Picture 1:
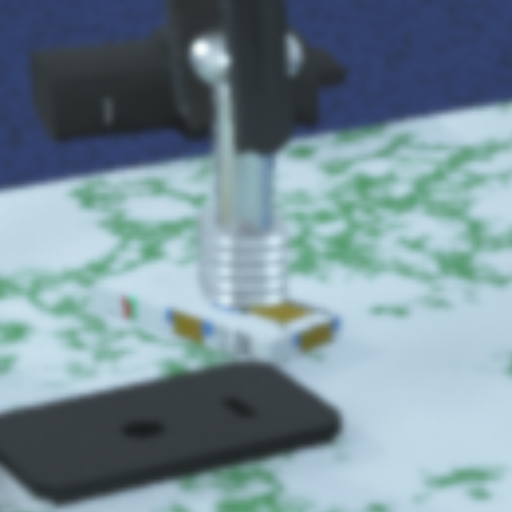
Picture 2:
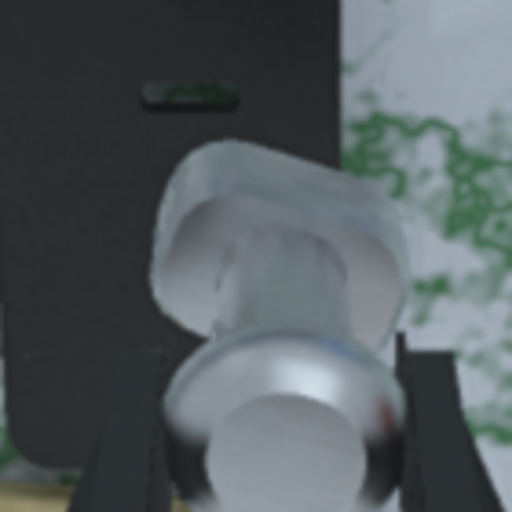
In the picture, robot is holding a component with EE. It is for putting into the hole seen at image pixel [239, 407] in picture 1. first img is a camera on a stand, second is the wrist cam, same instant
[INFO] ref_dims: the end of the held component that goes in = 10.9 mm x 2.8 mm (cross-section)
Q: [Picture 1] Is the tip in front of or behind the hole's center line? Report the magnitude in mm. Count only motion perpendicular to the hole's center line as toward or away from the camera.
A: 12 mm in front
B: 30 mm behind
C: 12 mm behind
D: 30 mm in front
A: A
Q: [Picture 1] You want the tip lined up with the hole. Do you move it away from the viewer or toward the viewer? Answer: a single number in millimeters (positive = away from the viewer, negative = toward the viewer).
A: 12
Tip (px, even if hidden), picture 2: (279, 215)
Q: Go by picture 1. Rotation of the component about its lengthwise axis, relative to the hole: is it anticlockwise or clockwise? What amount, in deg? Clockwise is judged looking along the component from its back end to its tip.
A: 19 degrees clockwise
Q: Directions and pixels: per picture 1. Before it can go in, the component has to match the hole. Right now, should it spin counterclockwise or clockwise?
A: counterclockwise
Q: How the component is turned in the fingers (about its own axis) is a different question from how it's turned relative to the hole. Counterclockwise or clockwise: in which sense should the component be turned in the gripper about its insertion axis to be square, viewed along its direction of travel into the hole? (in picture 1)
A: Counterclockwise
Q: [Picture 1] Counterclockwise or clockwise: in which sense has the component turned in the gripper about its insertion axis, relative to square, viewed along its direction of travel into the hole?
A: Clockwise
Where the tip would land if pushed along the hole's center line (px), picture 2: (278, 124)
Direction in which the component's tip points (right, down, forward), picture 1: [-0.01, 0.90, 0.44]
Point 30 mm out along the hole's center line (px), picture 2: (180, 196)
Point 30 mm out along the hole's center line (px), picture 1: (233, 280)
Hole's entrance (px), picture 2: (190, 98)
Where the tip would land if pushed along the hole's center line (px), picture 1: (247, 427)
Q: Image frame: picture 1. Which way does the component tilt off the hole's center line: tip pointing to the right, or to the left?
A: Left
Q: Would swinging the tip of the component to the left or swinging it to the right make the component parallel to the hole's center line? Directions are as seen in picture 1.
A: Right
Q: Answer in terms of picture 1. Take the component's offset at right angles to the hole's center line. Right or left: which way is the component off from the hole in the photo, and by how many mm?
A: Right, 2 mm
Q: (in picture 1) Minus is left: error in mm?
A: 2 mm
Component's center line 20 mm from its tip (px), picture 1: (243, 218)
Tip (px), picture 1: (242, 308)
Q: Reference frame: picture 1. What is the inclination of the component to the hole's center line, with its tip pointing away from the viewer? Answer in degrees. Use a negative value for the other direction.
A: -1
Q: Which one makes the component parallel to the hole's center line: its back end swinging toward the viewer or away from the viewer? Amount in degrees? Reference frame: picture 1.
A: 1 degree toward
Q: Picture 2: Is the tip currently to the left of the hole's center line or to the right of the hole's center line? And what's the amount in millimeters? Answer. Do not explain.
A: 11 mm right
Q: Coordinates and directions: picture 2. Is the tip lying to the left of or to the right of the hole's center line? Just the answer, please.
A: Right
